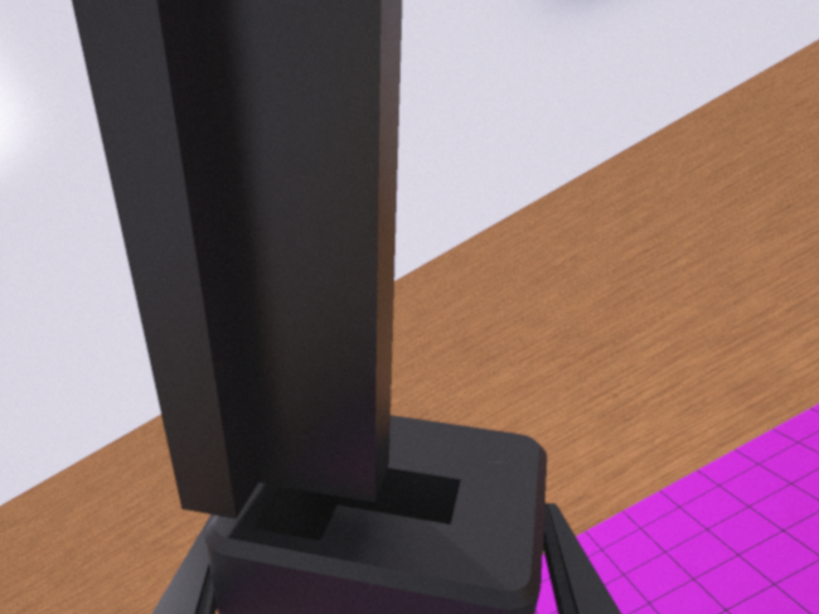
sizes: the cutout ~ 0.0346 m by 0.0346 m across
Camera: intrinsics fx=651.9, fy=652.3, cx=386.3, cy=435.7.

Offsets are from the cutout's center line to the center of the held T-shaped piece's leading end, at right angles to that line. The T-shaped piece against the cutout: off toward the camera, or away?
toward the camera

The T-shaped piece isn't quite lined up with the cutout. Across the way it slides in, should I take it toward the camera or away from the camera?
away

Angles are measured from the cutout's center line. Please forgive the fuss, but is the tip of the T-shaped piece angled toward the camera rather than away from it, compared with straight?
No

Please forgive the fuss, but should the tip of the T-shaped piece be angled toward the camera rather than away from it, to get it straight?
Yes

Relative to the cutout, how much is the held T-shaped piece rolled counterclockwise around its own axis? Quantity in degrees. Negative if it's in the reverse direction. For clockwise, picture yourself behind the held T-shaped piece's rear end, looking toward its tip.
0

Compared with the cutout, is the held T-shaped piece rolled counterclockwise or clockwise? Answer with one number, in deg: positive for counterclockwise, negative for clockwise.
0

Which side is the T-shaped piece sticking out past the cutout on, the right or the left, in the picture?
left

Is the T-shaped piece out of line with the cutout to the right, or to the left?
left
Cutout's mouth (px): [369, 486]
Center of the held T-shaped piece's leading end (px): [300, 472]
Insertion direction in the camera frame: [-0.03, 0.83, 0.56]
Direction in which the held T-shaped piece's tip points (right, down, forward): [-0.02, 0.81, 0.58]
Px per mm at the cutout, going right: 5.0
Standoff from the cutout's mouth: 5.0 mm
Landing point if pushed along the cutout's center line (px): [301, 493]
